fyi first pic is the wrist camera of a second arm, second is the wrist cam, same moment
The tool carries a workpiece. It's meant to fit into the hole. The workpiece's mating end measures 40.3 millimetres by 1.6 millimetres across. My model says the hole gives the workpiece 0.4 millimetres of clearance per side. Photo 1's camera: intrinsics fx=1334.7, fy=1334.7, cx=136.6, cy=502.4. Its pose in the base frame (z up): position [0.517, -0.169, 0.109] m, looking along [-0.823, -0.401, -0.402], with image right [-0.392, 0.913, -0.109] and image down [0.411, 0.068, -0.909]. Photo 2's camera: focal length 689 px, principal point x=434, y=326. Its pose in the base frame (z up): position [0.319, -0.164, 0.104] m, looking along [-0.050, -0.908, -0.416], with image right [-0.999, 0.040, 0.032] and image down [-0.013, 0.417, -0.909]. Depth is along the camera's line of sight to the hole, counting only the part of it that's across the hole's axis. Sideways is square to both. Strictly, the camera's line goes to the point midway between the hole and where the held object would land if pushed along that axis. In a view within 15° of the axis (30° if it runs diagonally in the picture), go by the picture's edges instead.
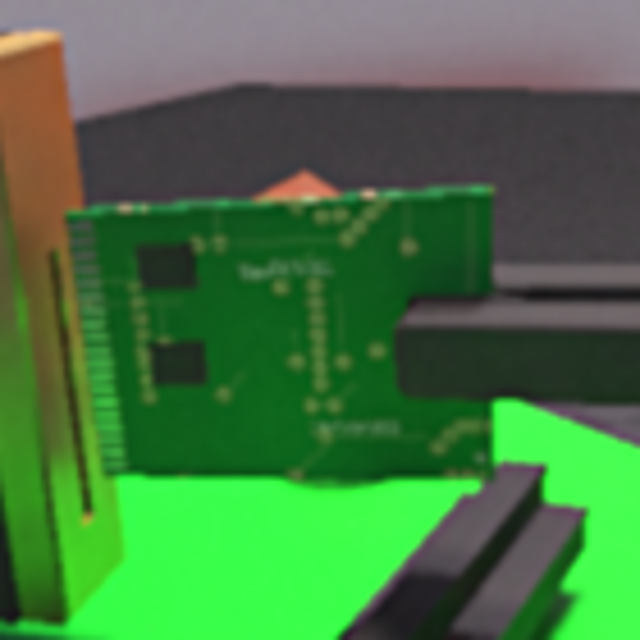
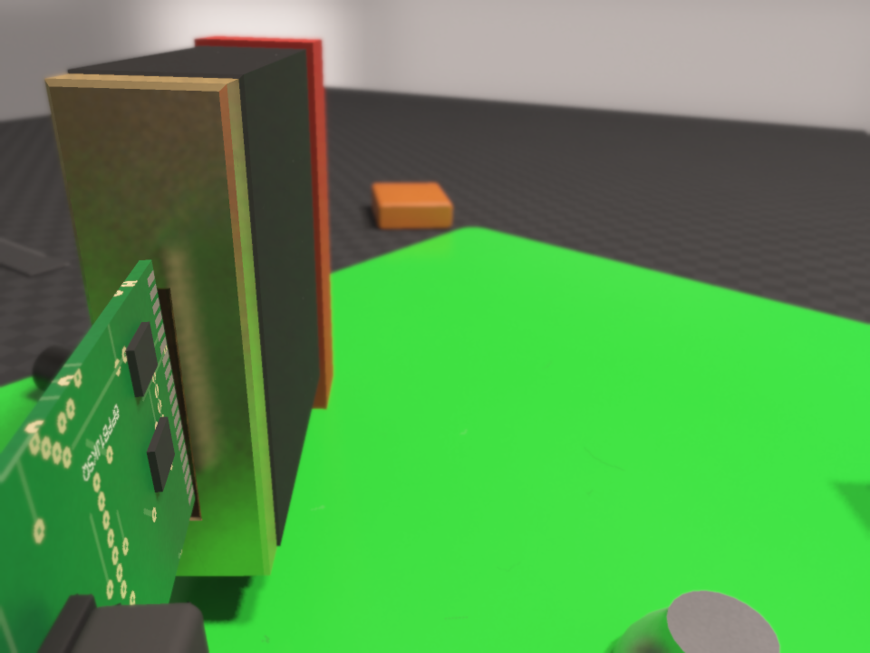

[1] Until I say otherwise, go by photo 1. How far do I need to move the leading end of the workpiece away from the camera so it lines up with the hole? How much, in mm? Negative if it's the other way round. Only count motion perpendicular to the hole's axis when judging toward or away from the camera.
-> 1.6

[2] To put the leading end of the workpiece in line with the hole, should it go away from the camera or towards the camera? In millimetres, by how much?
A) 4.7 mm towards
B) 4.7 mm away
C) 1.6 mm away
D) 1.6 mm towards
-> C

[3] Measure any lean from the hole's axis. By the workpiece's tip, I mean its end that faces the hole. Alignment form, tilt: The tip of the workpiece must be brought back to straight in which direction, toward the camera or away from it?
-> The tip must be brought back 6° away from the camera.

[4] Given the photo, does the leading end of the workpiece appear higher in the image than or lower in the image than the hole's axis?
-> higher

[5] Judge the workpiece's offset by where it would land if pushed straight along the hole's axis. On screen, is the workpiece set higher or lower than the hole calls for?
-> higher

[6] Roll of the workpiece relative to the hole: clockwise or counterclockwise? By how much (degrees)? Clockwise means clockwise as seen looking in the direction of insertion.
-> counterclockwise, 2°

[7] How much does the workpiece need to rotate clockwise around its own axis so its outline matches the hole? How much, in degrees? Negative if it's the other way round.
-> 2
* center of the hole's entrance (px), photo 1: x=71, y=389
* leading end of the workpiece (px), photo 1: x=85, y=349
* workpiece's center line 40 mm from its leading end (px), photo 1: x=363, y=344
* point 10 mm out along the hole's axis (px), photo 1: x=133, y=392
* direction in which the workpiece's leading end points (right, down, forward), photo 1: [-0.95, -0.02, 0.31]
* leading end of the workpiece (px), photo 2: x=169, y=388
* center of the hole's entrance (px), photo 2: x=176, y=413
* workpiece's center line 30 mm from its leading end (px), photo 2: x=116, y=524
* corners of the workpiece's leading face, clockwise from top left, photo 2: x=139, y=260, x=152, y=260, x=195, y=497, x=184, y=498
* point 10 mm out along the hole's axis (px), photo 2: x=155, y=451
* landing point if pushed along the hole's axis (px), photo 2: x=175, y=379
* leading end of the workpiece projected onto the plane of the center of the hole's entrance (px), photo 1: x=67, y=349

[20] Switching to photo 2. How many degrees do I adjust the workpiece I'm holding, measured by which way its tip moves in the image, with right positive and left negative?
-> 5°

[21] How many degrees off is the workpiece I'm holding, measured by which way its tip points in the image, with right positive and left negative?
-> -5°
